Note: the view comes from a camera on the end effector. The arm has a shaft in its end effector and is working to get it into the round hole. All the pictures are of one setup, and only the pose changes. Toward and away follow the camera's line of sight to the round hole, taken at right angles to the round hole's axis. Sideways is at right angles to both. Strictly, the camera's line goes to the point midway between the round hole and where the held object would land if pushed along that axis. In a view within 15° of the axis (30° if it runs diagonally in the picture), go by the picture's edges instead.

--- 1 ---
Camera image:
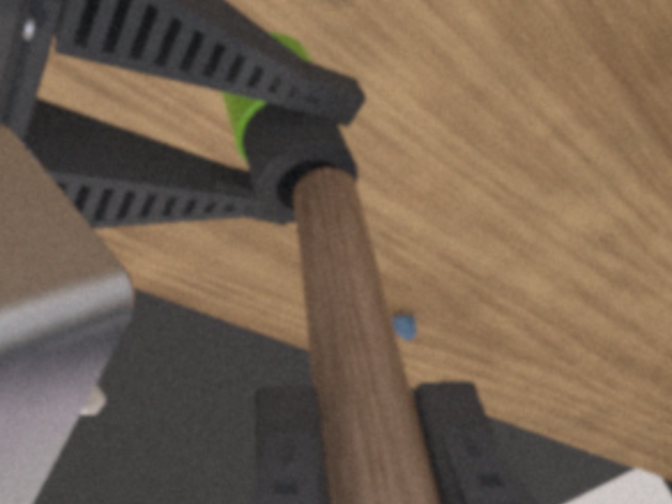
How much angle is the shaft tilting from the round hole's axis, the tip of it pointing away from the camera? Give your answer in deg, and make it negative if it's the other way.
13.4
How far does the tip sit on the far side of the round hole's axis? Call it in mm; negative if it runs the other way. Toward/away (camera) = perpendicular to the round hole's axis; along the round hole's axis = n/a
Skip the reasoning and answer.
1
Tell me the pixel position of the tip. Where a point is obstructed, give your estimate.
(326, 196)
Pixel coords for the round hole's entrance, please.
(308, 186)
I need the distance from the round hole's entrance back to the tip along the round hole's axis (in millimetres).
5 mm

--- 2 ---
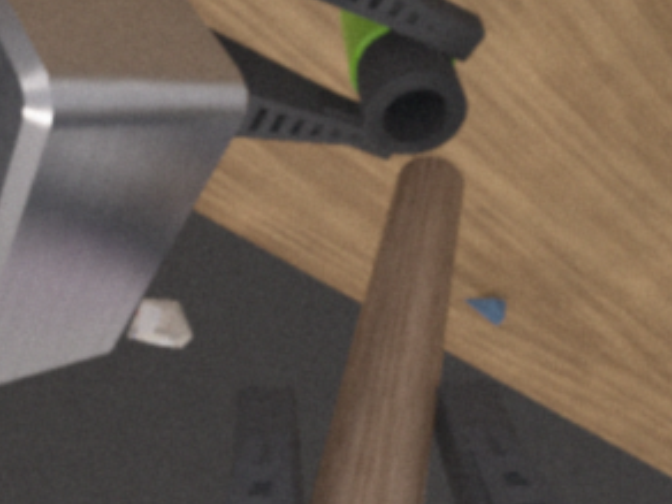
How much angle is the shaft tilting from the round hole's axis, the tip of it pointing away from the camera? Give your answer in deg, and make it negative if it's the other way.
13.3
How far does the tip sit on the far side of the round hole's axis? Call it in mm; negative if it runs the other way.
6
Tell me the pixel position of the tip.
(430, 184)
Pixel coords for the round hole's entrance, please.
(415, 117)
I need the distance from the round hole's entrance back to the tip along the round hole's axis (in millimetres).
19 mm

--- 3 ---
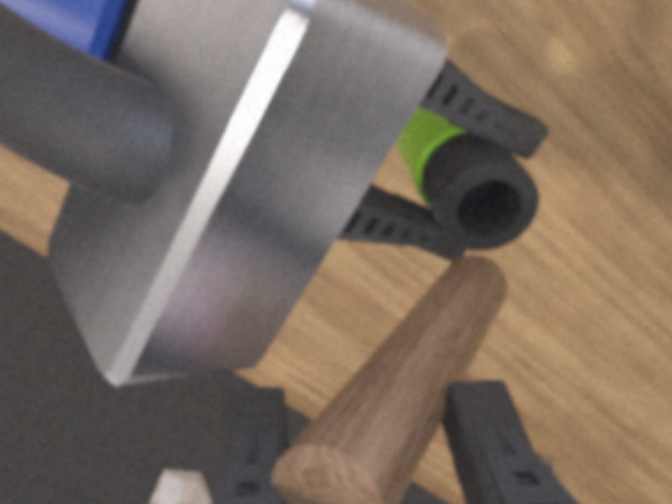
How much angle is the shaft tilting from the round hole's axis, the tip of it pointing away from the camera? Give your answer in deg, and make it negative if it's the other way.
29.3
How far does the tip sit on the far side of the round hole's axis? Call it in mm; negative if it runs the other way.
9
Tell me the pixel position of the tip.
(474, 285)
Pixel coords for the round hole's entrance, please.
(489, 209)
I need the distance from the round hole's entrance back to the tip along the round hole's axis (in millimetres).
15 mm

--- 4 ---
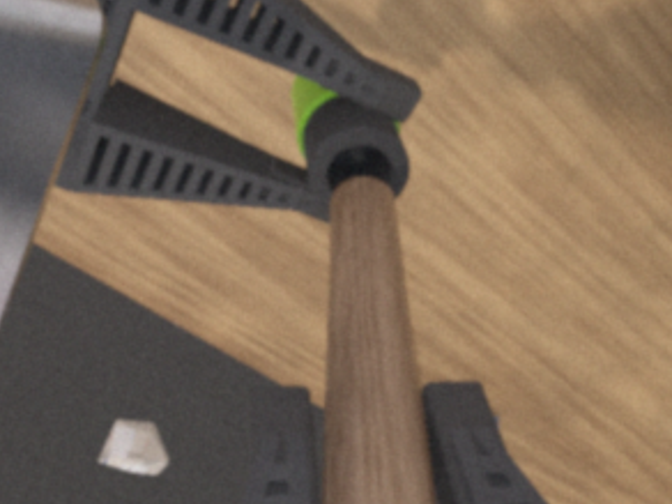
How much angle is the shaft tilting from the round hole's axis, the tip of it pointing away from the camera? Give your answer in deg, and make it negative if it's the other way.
4.0
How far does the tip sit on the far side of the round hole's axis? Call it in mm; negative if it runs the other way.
5
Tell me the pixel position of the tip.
(362, 205)
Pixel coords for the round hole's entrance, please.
(359, 174)
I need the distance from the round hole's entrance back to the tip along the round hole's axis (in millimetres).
8 mm

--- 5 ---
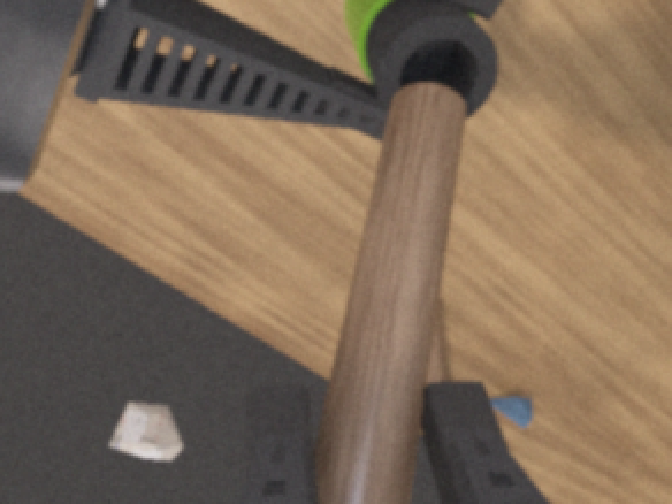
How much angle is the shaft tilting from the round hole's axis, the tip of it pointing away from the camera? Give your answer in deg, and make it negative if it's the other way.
-12.2
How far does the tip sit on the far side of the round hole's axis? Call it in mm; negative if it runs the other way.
3
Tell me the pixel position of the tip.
(428, 109)
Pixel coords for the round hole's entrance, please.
(438, 77)
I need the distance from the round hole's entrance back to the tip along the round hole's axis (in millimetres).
5 mm

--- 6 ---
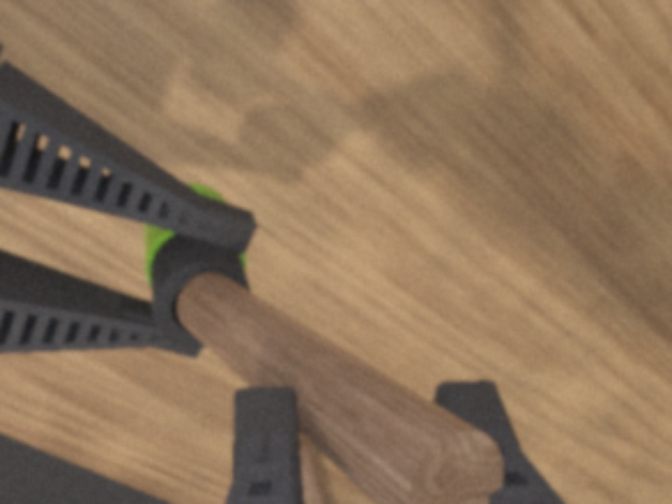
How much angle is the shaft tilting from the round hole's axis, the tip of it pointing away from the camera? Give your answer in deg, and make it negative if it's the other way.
13.4
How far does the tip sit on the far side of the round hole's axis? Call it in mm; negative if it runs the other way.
-5
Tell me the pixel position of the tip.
(208, 303)
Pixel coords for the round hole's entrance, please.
(203, 308)
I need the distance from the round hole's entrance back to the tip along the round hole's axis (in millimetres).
6 mm

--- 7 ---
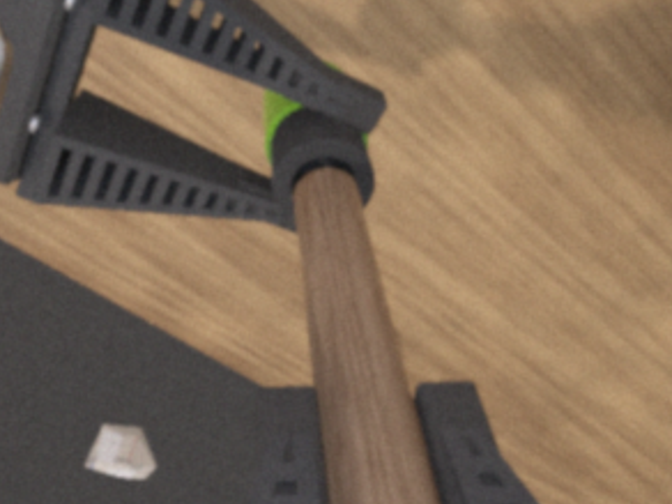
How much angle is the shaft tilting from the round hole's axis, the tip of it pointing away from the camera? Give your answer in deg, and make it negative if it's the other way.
0.0
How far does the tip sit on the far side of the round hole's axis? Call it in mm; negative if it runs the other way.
0
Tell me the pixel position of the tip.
(326, 196)
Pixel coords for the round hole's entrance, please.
(324, 186)
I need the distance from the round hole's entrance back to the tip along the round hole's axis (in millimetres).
5 mm

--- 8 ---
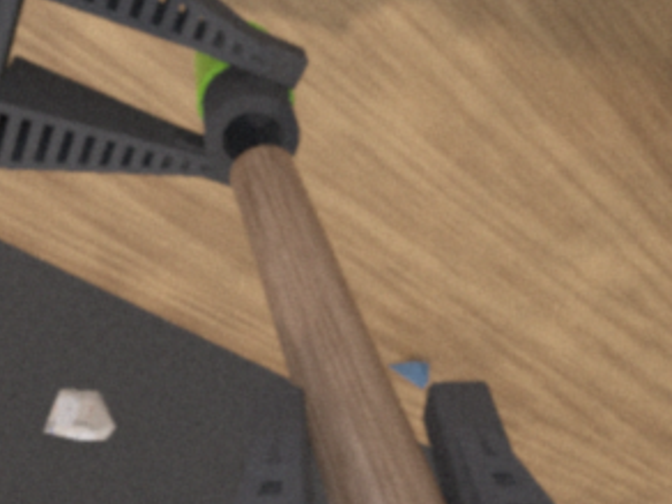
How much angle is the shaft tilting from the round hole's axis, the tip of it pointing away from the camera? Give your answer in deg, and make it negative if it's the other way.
-4.8
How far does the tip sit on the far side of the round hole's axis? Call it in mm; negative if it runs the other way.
-5
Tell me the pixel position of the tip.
(263, 174)
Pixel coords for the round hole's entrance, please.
(253, 139)
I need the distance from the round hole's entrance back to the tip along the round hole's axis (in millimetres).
26 mm
